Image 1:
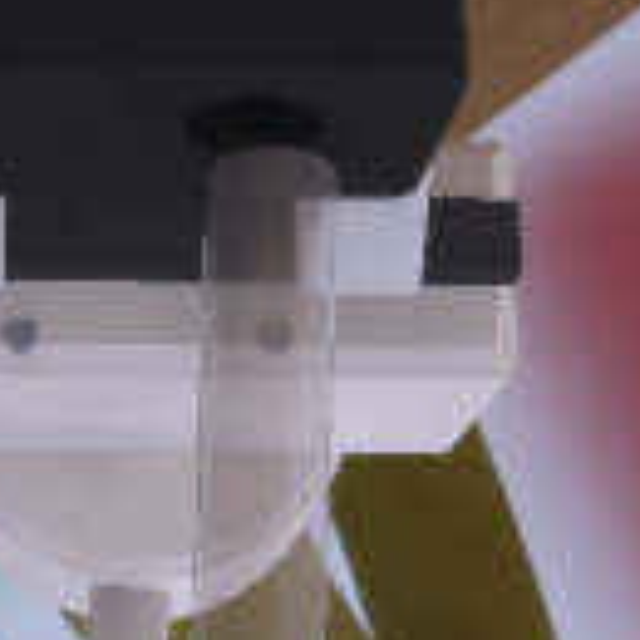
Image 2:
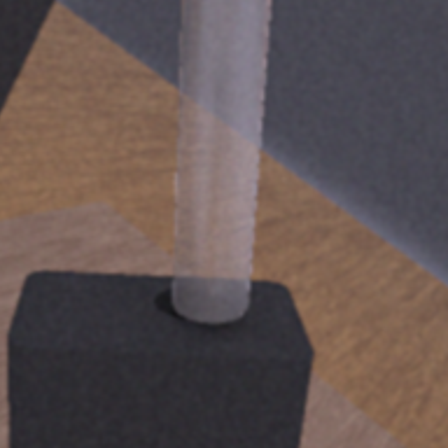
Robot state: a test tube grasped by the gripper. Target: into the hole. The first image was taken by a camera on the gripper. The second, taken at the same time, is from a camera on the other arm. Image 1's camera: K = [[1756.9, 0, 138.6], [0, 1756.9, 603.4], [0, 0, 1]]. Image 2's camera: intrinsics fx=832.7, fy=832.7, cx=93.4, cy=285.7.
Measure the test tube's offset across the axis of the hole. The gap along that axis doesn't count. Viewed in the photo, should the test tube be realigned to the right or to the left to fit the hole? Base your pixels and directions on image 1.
Left
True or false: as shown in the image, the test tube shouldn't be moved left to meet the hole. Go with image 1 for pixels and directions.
False
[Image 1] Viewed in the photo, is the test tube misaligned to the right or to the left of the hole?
Right
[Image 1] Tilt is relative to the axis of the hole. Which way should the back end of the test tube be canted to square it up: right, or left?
It should be canted right.
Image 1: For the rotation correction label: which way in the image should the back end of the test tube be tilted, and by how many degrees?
Right, 2°
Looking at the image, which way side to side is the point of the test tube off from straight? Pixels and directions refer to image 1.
Right
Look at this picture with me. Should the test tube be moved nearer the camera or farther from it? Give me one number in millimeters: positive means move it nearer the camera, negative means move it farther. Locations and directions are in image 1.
+5 mm
